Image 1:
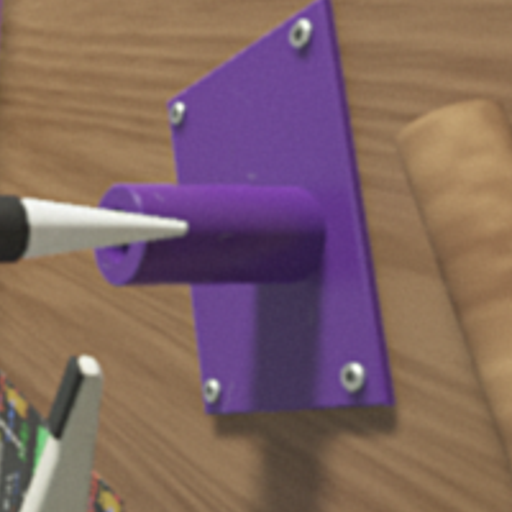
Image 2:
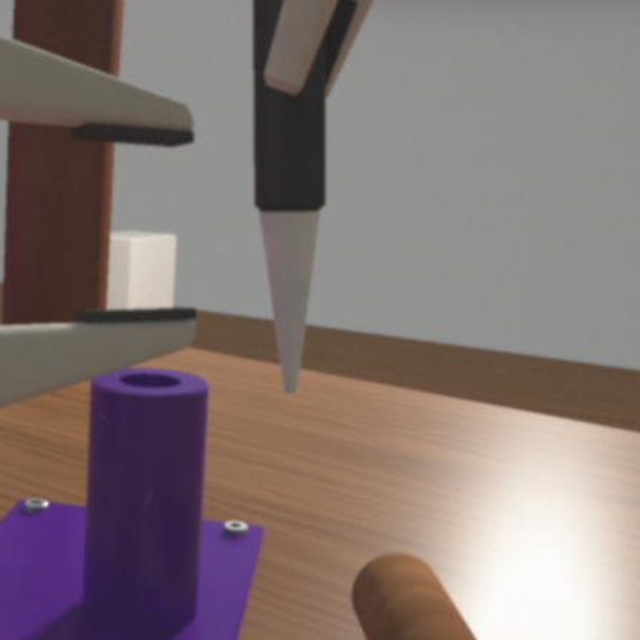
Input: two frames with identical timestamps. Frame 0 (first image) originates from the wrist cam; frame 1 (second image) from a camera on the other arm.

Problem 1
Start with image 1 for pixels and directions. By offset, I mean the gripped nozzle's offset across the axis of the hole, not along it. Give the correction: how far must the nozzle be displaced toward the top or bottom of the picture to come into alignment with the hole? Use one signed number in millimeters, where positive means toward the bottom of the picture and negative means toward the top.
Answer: +1 mm

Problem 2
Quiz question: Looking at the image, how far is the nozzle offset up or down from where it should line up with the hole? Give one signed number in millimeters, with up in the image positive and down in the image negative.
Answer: +1 mm

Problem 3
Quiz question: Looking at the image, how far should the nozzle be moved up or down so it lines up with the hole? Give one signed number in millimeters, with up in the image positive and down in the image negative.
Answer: -1 mm

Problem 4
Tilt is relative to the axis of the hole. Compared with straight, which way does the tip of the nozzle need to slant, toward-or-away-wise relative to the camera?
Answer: Away from the camera

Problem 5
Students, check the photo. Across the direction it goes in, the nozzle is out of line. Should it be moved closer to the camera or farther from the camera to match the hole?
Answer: Farther
